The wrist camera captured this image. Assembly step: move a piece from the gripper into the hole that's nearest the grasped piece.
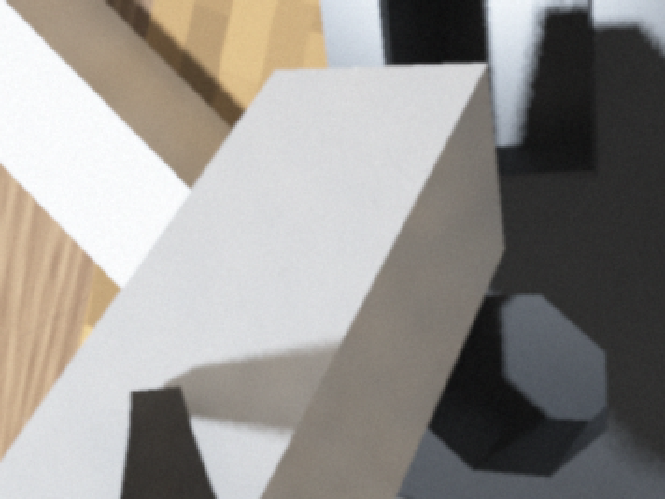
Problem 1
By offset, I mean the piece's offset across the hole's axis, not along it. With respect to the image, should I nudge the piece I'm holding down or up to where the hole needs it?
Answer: up

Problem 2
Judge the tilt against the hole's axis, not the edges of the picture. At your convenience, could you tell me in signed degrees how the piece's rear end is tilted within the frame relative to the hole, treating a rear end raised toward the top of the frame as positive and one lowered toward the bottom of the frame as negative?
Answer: -19°

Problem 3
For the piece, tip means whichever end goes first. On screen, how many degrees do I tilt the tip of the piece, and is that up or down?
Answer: 19°, down

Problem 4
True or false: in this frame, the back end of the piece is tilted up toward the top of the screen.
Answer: False

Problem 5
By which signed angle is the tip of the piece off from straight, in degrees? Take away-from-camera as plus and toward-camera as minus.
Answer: -9°

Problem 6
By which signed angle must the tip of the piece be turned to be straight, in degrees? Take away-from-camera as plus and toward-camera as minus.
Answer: +9°

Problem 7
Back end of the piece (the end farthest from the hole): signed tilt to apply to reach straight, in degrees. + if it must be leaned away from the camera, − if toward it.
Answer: -9°

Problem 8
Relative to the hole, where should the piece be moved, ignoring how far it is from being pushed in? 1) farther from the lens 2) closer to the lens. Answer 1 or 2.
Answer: 2

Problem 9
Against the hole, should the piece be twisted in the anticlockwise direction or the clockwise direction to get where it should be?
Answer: anticlockwise

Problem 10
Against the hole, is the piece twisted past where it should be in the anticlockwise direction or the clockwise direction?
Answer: clockwise
